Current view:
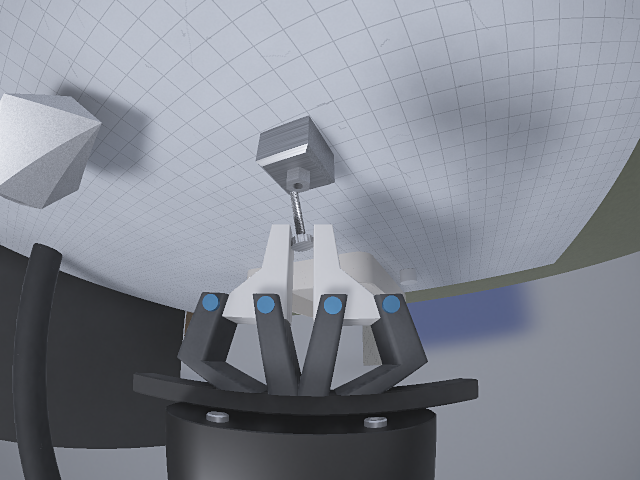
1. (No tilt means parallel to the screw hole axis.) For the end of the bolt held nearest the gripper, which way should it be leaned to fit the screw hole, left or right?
left
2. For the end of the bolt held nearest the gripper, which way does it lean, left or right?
right
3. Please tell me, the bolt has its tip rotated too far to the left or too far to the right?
Too far to the left.
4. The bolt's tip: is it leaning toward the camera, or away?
away
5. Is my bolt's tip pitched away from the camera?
Yes.
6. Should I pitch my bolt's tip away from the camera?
No.
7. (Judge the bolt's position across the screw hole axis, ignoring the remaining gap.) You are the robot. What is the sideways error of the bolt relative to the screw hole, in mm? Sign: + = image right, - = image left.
-1.2 mm
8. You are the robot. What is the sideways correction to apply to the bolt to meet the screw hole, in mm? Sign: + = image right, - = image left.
+1.2 mm
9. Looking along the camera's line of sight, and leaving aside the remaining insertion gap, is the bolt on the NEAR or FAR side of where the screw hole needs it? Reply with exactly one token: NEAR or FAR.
NEAR
